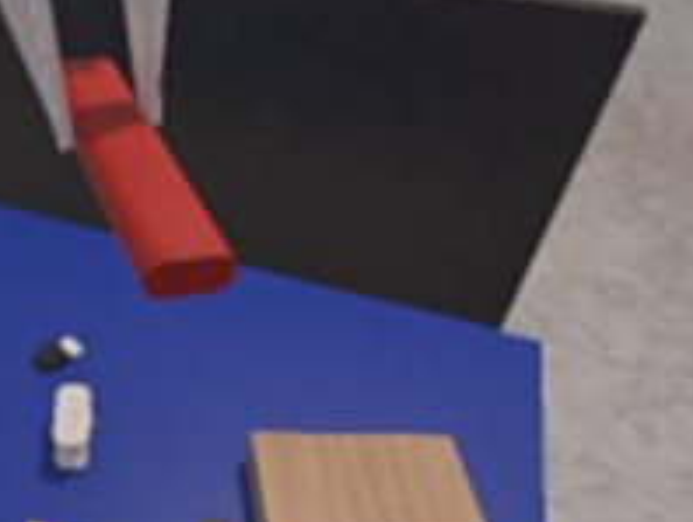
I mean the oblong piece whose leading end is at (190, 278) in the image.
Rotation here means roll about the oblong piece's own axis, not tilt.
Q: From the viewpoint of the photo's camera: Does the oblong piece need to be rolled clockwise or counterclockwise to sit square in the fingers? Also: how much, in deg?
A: counterclockwise, 13.1°

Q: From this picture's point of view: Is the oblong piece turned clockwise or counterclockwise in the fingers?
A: clockwise

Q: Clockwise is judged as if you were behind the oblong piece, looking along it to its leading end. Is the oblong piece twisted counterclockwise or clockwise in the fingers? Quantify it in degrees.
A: counterclockwise, 13.1°
